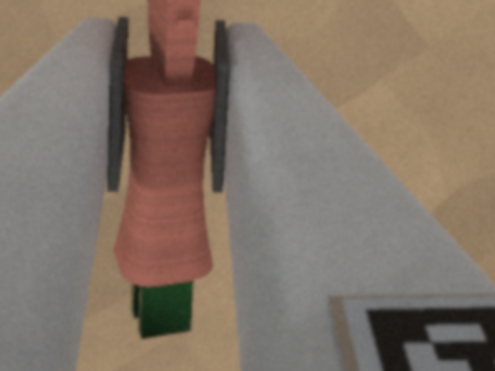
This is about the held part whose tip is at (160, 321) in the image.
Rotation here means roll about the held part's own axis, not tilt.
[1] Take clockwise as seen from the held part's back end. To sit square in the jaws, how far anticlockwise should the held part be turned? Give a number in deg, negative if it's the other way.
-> -14
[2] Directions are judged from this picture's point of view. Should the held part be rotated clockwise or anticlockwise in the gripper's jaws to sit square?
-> clockwise
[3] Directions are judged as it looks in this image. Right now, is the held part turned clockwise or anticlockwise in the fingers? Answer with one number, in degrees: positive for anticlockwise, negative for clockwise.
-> 14
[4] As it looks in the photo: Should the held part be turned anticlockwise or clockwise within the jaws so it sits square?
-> clockwise
